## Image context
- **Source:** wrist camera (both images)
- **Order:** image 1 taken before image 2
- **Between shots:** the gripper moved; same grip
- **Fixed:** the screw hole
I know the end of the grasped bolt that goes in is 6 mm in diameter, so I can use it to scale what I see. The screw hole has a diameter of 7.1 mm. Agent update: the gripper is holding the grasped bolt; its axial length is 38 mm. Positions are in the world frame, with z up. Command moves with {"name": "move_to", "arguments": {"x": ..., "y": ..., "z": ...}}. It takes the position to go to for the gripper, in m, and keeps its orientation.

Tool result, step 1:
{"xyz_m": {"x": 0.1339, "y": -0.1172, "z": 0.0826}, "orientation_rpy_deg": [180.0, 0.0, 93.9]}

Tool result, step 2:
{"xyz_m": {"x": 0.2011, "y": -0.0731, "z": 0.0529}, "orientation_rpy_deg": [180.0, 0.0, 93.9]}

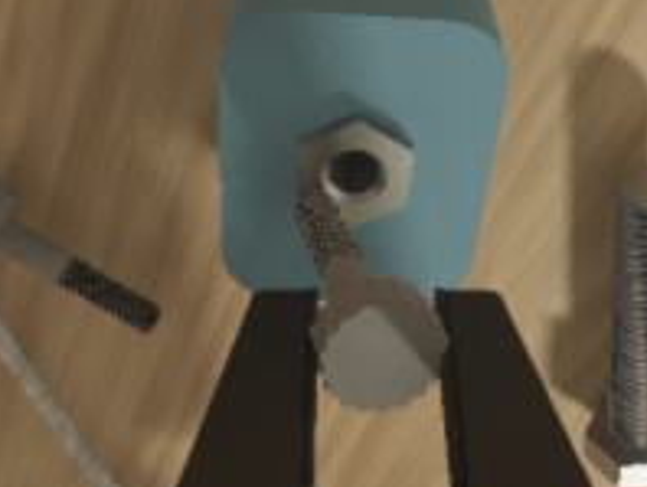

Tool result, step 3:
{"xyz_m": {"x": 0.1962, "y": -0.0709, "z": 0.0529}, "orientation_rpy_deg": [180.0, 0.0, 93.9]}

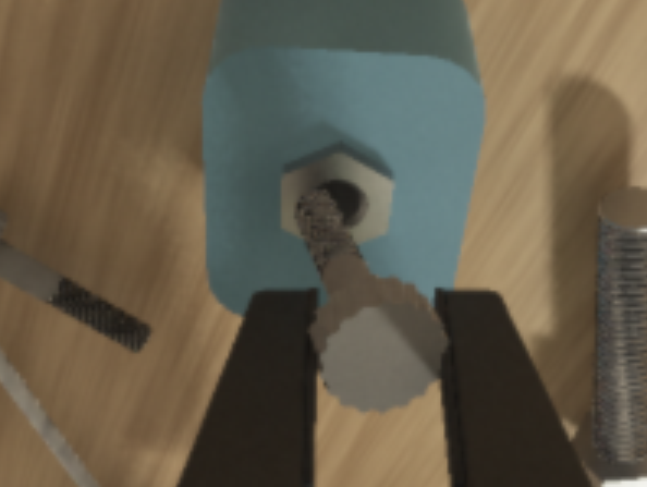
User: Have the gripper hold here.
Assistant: {"name": "move_to", "arguments": {"x": 0.1962, "y": -0.0709, "z": 0.0529}}
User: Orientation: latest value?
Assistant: [180.0, 0.0, 93.9]
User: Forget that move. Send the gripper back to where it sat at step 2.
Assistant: {"name": "move_to", "arguments": {"x": 0.2011, "y": -0.0731, "z": 0.0529}}
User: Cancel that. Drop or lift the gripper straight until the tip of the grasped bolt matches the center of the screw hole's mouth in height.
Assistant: {"name": "move_to", "arguments": {"x": 0.1962, "y": -0.0709, "z": 0.0520}}
